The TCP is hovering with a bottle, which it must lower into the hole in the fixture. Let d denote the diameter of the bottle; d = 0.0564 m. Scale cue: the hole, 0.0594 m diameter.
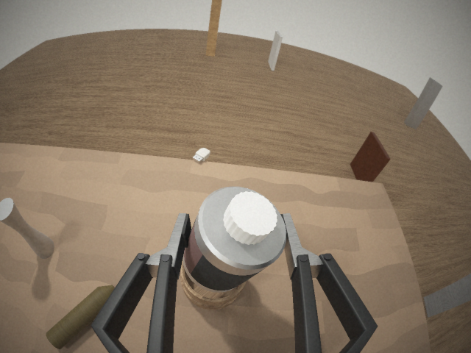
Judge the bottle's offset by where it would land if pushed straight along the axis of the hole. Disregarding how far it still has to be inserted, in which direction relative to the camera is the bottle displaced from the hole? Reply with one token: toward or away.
toward
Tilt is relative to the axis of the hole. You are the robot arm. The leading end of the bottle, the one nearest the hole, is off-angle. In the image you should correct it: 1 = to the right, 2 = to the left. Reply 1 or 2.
1
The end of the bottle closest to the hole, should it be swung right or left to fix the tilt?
It should be swung right.
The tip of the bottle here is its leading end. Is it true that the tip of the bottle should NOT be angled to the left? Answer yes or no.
yes
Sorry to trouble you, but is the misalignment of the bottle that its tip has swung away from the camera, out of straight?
No
